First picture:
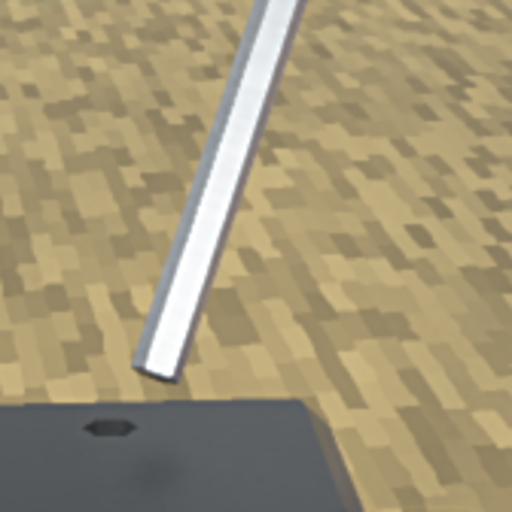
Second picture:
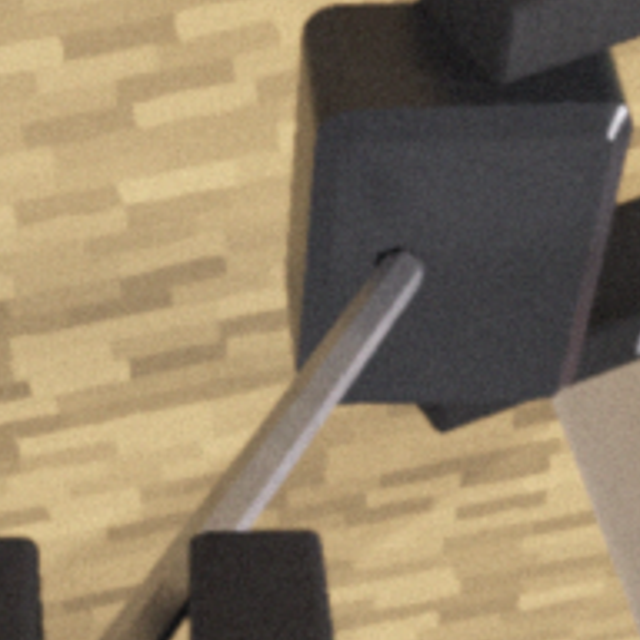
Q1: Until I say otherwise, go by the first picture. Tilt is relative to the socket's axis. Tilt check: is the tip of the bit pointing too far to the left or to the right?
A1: left

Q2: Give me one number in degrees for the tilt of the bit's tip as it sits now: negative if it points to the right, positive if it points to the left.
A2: +19°

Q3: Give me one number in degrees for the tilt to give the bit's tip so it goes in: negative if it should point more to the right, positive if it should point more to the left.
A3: -19°

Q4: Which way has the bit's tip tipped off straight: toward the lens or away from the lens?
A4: Toward the lens, by 26°.

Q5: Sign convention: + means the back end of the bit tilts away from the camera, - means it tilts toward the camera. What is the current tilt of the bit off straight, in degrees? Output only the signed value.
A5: +26

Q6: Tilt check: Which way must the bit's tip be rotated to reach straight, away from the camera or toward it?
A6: The tip must be rotated 26° away from the camera.

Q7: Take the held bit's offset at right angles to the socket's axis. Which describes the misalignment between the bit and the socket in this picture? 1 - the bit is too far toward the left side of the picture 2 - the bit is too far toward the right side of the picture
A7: 2

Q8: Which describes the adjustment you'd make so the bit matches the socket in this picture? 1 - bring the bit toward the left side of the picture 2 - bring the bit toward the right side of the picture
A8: 1
